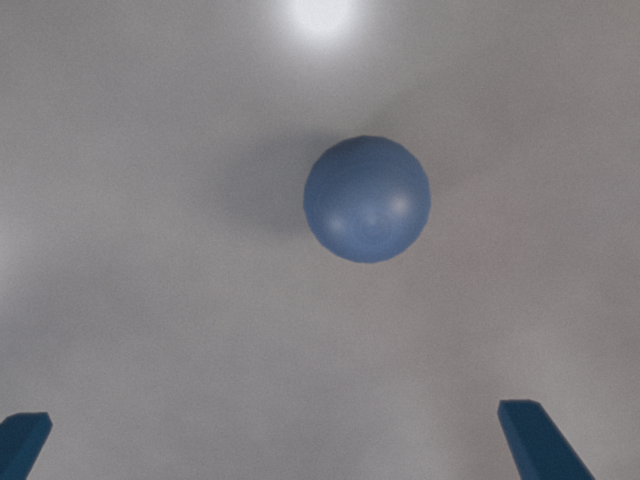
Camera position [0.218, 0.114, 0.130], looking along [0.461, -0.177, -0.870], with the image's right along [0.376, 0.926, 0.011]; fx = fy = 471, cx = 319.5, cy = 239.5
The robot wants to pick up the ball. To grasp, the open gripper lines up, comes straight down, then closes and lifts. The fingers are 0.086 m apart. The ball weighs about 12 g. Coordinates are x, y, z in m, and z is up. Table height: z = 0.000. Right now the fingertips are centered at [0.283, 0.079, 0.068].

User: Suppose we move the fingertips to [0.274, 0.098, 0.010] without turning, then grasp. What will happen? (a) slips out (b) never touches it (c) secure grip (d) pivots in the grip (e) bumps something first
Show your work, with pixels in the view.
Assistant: Open fingertips: [184, 212] and [487, 203]
Their height above the table: 0.010 m
Way in: clear.
The fingers overlap it by 0.023 m from their tips.
Width at the pads: 0.032 m
Once gripped, the pads press on it about 10° from head-on.
Weight: about 12 g
Center of mass: [366, 200], 0.005 m horizontally from the middle of where it's gripped
The pads can hold that.
Answer: c
